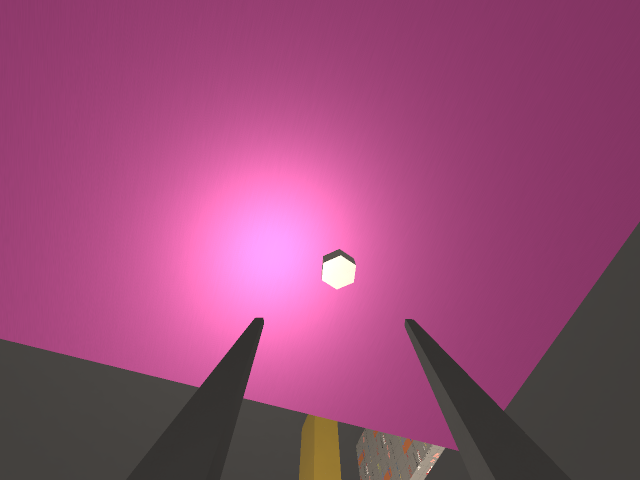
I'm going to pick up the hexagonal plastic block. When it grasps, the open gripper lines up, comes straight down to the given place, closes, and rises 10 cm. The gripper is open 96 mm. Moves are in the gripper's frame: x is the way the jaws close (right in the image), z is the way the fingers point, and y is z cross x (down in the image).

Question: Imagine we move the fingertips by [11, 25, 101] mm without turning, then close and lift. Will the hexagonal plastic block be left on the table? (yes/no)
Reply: yes

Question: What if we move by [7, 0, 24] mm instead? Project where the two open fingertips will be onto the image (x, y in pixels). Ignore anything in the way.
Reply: [279, 301] and [405, 303]

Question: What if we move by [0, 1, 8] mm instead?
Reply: [265, 315] and [400, 316]

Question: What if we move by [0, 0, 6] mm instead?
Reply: [265, 315] and [402, 317]

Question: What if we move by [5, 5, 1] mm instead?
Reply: [271, 326] and [409, 327]

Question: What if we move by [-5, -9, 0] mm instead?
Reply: [256, 309] and [399, 311]

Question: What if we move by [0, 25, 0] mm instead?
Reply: [265, 350] and [400, 352]

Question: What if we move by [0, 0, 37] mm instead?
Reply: [272, 293] and [391, 295]

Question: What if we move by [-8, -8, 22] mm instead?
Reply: [257, 293] and [386, 294]
